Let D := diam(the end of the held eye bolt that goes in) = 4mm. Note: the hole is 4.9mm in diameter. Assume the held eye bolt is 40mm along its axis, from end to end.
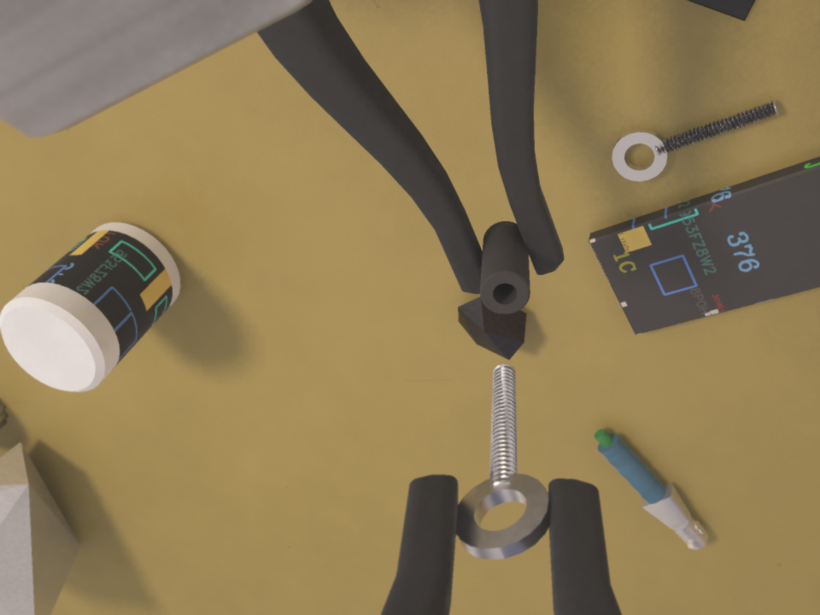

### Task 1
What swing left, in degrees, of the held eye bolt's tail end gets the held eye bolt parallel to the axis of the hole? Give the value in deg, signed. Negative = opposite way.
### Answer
0
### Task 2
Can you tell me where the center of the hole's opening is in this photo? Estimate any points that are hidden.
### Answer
(505, 293)
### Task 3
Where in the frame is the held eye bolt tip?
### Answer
(504, 372)
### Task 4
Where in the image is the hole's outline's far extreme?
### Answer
(504, 304)
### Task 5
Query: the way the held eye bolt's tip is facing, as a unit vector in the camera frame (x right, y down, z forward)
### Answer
[0.10, -0.52, 0.85]
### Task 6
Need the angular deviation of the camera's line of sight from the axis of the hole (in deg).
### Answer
30
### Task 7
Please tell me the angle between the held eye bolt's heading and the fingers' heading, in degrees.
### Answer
0
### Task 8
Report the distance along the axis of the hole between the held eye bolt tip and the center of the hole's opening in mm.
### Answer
26.6 mm
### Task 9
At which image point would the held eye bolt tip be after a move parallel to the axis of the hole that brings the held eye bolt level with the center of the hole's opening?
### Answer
(505, 293)
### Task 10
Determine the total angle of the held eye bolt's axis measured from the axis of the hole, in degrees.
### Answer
0
